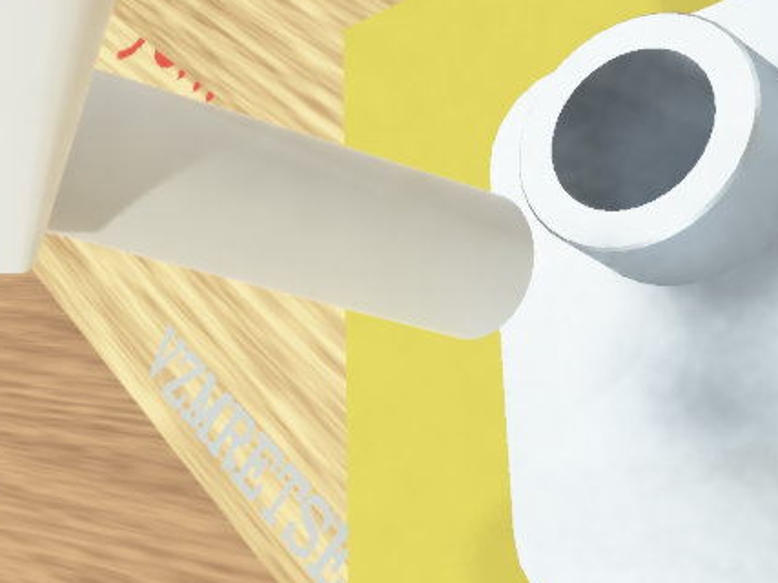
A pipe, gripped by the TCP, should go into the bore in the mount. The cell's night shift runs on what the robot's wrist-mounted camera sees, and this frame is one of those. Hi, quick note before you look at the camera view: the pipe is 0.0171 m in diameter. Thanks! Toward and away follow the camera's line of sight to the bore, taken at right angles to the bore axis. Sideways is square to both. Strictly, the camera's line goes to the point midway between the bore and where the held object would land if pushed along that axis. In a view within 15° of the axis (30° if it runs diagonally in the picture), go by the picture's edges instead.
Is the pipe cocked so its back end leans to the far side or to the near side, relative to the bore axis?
Far side

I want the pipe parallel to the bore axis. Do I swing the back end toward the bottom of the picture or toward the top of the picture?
Up

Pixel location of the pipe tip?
(476, 265)

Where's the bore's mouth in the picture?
(629, 128)

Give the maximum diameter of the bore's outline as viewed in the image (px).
183 px

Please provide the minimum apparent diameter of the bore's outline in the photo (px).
140 px

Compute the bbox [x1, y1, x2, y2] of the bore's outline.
[551, 47, 715, 211]

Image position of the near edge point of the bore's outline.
(697, 163)

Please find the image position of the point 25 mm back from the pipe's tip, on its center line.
(302, 215)

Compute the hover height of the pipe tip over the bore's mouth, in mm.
10.0 mm

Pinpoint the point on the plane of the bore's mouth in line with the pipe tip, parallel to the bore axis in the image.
(529, 294)

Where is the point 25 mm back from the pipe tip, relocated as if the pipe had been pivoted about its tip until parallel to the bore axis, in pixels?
(328, 184)
